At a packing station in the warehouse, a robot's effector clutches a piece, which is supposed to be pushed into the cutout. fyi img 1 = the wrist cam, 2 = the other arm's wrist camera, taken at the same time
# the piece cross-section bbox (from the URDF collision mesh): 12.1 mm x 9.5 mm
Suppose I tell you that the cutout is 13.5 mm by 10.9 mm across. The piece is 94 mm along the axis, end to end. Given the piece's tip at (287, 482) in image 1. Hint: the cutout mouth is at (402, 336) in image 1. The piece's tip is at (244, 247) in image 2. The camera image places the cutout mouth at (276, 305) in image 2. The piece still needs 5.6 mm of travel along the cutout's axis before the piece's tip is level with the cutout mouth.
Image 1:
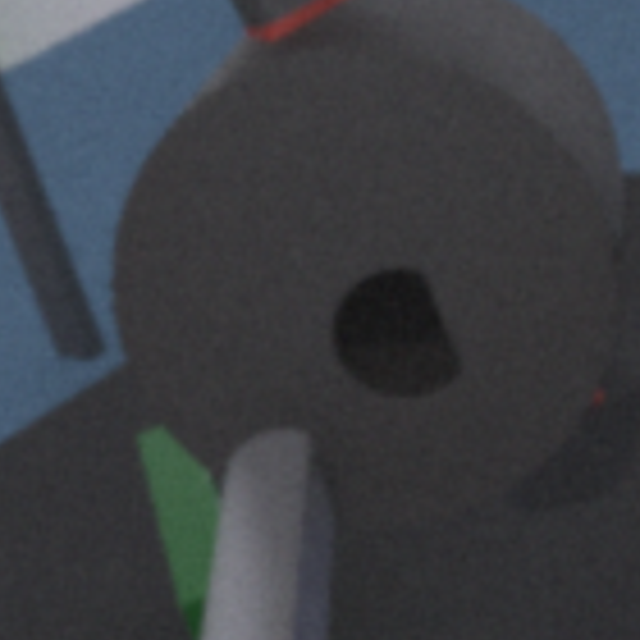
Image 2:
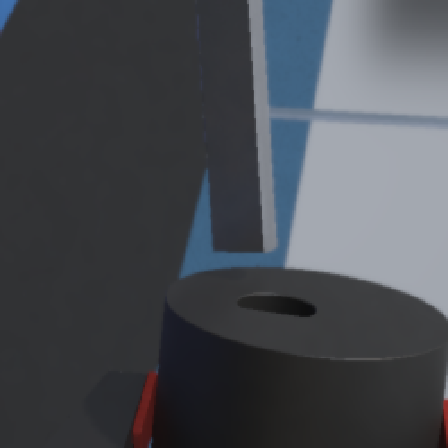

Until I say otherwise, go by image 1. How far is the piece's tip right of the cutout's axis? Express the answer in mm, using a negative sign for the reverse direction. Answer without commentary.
-6.0
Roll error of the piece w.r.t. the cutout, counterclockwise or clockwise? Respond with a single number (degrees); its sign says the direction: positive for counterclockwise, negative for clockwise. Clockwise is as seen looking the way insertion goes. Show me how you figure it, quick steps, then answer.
Across its tip, its midline runs from (240, 491) to (334, 474)
Matched to the cutout, that would run from (243, 497) to (332, 468)
So it's rolled about 9° clockwise
So: -9
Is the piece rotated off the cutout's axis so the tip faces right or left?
left
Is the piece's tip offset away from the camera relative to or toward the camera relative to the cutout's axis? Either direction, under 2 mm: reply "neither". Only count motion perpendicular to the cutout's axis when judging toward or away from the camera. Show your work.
Image 1: tip at (287, 482), cutout at (402, 336)
Image 2: tip at (244, 247), cutout at (276, 305)
Let g be the gap along the axis, d the offset away from image 1's camera, and s the offset to the right in image 1
s ≈ -6.0 mm
In image 1 it looks 17.0 mm out along the axis: 0.35 g + 0.94 d + 0.04 s = 17.0
In image 2 it looks 9.9 mm out along the axis: 0.96 g + 0.21 d - 0.2 s = 9.9
Solving: g = 5.5 mm, d = 16.3 mm
So: away
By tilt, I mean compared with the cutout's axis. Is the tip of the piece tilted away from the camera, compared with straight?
No
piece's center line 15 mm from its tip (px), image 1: (278, 568)
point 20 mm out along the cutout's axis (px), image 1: (380, 412)
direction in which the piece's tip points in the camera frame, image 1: [0.13, -0.46, 0.88]
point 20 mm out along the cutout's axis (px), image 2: (289, 190)
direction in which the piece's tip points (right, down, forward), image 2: [0.06, 0.99, 0.12]
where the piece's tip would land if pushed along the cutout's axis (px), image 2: (241, 276)
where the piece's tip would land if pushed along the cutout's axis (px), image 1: (295, 460)
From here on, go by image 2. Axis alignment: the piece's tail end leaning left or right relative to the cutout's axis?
left
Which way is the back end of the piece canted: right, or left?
It's canted left.
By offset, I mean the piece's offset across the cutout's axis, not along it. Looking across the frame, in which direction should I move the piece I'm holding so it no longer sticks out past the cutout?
To the right.
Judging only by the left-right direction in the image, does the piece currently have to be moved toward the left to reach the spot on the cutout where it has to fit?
No
